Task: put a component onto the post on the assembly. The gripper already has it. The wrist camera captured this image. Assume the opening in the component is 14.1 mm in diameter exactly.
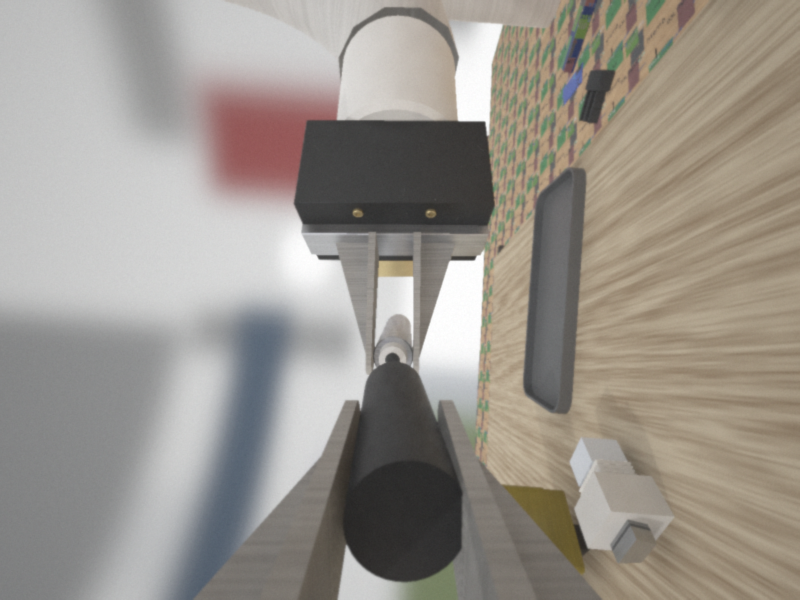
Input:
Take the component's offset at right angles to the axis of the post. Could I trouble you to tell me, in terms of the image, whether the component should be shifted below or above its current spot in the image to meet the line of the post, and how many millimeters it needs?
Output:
Below, 4 mm
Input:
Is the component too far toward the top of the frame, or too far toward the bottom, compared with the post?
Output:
Too far toward the top
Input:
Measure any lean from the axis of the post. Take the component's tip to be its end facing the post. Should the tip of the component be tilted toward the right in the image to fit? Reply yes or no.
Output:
yes
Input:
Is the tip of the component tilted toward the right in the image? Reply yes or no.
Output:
no
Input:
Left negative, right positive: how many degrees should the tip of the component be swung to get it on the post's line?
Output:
4°
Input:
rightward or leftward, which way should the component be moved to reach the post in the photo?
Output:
leftward
